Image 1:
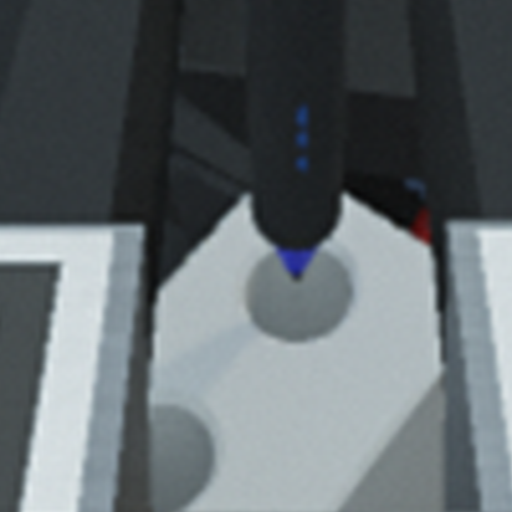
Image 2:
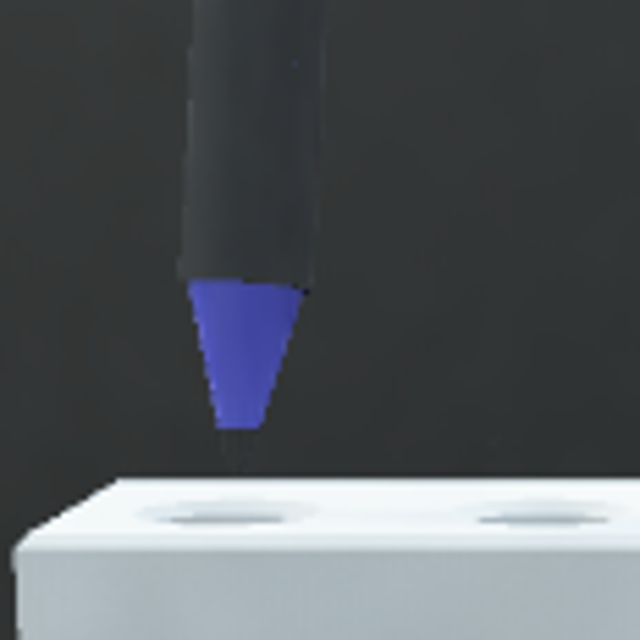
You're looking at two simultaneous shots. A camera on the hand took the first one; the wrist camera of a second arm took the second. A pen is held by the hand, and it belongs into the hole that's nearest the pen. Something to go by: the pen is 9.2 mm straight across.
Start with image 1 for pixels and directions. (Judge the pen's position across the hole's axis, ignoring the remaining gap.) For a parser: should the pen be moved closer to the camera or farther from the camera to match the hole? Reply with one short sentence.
It should be moved farther from the camera.
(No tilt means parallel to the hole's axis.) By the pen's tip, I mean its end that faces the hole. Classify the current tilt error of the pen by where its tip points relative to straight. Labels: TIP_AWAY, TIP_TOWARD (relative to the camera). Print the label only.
TIP_AWAY
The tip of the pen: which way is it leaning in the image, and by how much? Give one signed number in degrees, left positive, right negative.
3°
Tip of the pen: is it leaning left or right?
Left.
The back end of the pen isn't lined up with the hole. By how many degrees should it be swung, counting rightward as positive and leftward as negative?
-3°
